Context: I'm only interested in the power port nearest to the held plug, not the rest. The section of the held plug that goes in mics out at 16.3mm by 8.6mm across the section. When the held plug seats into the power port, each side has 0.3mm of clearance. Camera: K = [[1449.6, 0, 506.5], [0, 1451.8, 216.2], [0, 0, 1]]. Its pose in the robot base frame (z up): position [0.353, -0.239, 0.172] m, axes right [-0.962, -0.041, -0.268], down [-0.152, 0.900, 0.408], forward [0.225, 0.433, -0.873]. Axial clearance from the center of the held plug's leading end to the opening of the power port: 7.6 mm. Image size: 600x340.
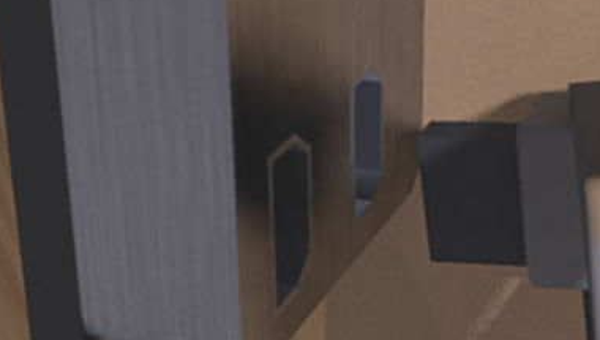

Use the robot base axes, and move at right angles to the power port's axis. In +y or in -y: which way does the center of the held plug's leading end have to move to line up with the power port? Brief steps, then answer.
Move down in the image ≈ -4.2 mm, along [0.00, 0.91, 0.42]
Move away from the camera ≈ -4.6 mm, along [0.00, 0.42, -0.91]
y: -4.2 × 0.91 + -4.6 × 0.42 = -5.8 mm
=> -y

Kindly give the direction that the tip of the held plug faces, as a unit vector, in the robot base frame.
[0.99, 0.12, 0.00]

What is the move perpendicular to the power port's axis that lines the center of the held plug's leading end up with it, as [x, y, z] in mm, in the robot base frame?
[0.0, -5.7, 2.4]

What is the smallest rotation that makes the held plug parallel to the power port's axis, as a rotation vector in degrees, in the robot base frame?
[0, 0, -7]

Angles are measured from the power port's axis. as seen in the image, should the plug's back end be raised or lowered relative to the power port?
it should be lowered.

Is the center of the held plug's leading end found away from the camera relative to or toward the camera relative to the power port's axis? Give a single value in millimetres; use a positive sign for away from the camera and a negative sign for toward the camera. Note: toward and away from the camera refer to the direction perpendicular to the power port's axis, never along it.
+4.6

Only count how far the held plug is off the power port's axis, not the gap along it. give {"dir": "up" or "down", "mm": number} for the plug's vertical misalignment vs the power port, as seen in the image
{"dir": "down", "mm": 4.2}

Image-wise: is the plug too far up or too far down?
Too far down

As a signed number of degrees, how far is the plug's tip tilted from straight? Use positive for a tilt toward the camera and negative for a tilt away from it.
-3°

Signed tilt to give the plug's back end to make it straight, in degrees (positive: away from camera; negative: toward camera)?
+3°

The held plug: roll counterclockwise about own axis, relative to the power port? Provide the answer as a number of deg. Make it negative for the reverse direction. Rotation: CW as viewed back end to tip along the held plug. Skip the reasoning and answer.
+1
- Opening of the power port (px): [368, 140]
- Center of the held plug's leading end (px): [433, 185]
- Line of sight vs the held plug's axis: 71 deg
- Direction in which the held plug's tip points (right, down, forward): [-0.96, -0.04, 0.28]
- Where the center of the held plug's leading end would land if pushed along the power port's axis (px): [374, 176]
